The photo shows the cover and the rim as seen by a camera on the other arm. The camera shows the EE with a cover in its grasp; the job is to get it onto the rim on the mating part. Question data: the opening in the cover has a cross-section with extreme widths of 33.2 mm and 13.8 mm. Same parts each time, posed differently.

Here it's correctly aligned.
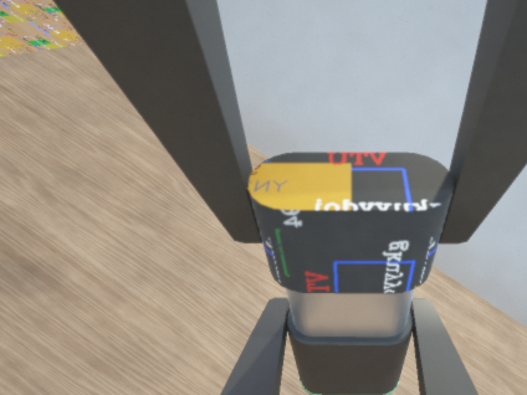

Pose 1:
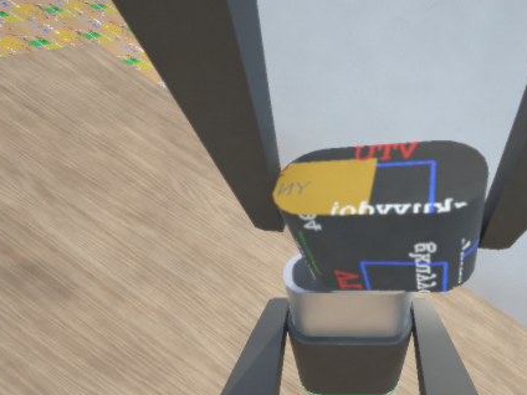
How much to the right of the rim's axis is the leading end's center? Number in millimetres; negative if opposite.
8.7
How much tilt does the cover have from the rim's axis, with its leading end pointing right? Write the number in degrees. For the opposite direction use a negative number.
11
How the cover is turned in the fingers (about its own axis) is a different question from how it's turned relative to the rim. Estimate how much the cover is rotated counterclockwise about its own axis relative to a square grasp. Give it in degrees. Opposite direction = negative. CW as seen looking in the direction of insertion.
-3
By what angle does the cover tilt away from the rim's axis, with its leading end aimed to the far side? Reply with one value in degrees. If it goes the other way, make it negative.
5
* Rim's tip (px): [350, 271]

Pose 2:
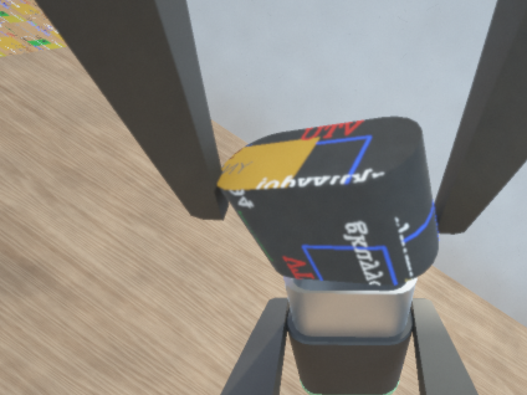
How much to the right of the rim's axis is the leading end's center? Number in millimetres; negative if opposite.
-0.1
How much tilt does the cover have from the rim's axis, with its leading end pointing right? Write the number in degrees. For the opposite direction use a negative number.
17
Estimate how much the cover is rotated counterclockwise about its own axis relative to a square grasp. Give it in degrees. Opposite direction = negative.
-19
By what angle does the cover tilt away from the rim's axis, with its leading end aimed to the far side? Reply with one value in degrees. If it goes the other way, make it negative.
-2
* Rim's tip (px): [350, 271]

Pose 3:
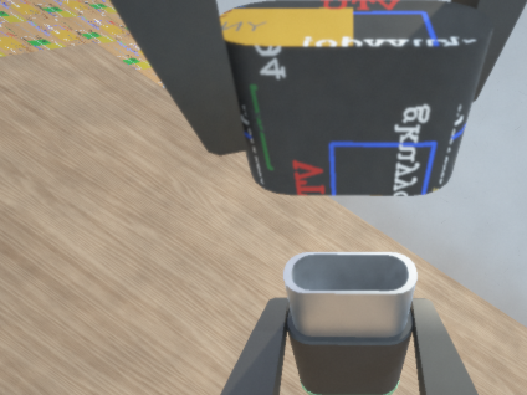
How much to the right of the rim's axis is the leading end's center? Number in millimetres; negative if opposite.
0.1
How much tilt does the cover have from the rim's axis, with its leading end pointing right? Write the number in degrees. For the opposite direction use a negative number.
0
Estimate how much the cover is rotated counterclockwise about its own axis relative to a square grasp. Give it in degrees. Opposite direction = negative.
-24
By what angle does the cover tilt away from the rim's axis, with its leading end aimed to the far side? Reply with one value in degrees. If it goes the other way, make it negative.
3
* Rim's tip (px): [350, 271]
